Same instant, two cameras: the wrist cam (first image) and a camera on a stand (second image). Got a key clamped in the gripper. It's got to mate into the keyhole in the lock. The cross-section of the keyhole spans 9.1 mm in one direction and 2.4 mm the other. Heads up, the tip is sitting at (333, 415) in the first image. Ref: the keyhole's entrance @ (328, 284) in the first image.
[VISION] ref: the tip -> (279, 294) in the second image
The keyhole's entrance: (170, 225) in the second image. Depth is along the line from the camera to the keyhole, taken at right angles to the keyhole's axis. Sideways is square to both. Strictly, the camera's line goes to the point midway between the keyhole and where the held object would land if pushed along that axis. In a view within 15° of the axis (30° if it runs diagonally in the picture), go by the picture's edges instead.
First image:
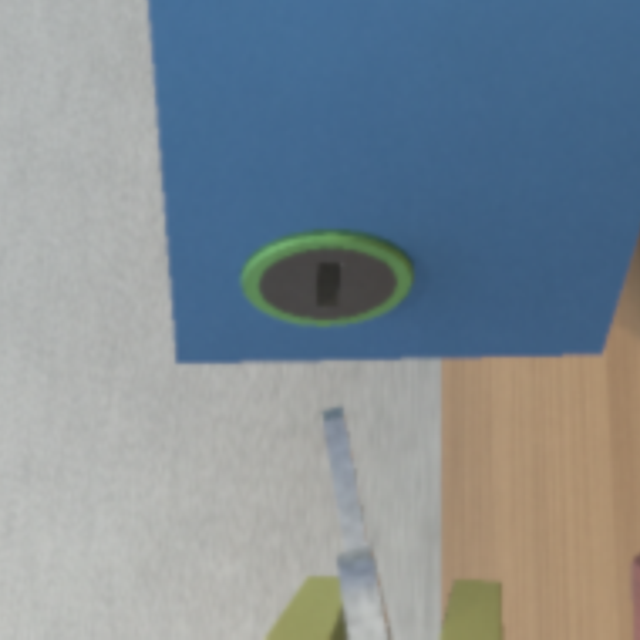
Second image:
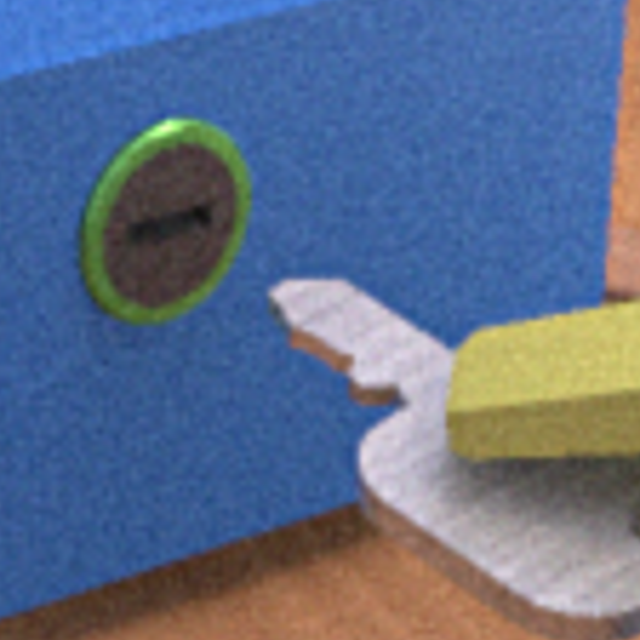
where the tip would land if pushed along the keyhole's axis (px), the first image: (337, 285)
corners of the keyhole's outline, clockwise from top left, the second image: (129, 223), (212, 201), (211, 227), (128, 250)
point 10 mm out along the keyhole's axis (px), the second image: (247, 264)
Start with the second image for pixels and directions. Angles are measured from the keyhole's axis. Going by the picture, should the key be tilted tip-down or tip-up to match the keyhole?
tip-down
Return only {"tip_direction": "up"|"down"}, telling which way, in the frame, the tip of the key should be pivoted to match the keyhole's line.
{"tip_direction": "down"}
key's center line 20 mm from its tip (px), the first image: (368, 611)
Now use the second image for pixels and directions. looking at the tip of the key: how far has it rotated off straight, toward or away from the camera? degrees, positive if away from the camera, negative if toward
-10°
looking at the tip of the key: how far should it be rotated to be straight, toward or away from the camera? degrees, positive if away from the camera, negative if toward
+10°
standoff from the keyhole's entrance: 14.4 mm
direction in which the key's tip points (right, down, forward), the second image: [-0.63, -0.43, 0.65]
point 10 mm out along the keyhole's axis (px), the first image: (325, 372)
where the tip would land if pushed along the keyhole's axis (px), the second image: (168, 237)
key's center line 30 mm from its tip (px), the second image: (554, 477)
